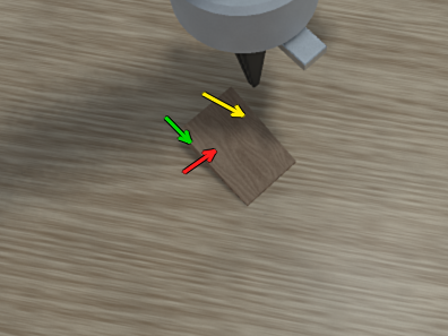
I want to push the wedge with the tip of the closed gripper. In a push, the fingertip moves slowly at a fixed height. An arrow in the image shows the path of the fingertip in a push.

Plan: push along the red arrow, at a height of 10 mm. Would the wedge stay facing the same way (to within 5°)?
Yes
